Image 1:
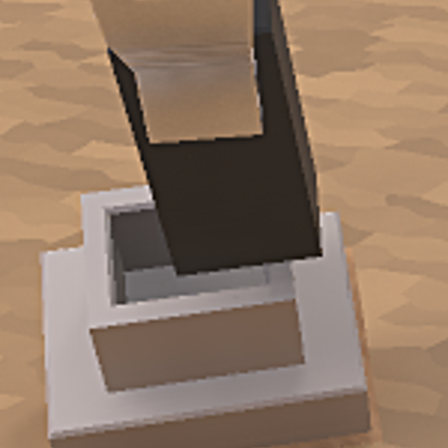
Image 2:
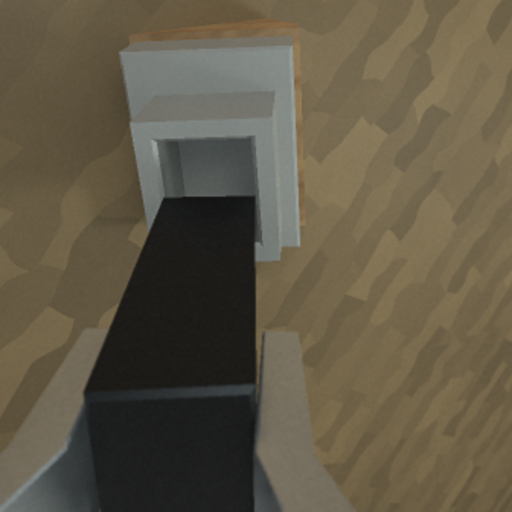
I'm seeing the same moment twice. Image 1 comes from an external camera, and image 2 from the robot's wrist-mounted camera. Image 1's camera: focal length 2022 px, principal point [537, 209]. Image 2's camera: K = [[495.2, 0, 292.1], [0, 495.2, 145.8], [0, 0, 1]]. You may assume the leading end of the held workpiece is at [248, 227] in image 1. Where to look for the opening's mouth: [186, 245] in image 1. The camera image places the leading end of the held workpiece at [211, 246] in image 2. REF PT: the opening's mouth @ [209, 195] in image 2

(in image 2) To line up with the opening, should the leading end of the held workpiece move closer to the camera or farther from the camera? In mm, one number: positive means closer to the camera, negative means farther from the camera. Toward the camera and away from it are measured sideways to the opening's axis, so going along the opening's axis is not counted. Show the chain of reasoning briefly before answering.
Image 2: tip at [211, 246], opening at [209, 195]
Image 1: tip at [248, 227], opening at [186, 245]
Let g be the gap along the axis, d the offset away from image 2's camera, and s the offset to the right in image 2
s ≈ 4.5 mm
In image 2 it looks 12.8 mm out along the axis: 0.49 g + 0.87 d - 0.03 s = 12.8
In image 1 it looks 1.0 mm out along the axis: 0.61 g - 0.33 d + 0.72 s = 1.0
Solving: g = 3.4 mm, d = 13.0 mm
=> 13.0
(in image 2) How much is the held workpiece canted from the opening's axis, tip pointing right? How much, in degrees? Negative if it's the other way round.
-3
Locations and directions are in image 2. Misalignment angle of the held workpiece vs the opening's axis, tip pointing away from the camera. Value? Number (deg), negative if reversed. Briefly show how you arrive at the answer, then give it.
If it were straight, the held workpiece would be seen about 35° from end-on
It's seen about 30° from end-on
Its tail end leans 35 - 30 = 5° closer to the camera, so its tip points farther from the camera
=> 5
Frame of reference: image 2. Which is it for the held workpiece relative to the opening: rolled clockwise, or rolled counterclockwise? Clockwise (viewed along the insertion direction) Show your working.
Across its tip, its midline runs from [171, 247] to [252, 245]
Matched to the opening, that would run from [171, 249] to [252, 243]
So it's rolled about 3° clockwise
=> Clockwise
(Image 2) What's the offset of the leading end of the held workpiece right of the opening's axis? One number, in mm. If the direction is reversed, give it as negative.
4.5
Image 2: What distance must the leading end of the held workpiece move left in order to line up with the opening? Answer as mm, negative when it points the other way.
4.5
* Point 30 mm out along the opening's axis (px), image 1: [167, 156]
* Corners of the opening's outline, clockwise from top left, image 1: [108, 211], [254, 191], [265, 281], [115, 302]
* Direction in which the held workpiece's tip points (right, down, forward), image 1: [0.07, 0.66, 0.74]
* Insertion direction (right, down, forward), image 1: [-0.01, 0.62, 0.79]
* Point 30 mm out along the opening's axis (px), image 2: [187, 262]
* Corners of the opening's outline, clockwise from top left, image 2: [155, 143], [251, 139], [259, 244], [171, 247]
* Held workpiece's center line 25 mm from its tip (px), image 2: [203, 302]
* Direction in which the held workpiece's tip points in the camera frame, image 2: [-0.08, -0.32, 0.95]
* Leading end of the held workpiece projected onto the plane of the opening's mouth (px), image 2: [213, 239]
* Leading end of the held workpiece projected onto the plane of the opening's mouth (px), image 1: [250, 237]
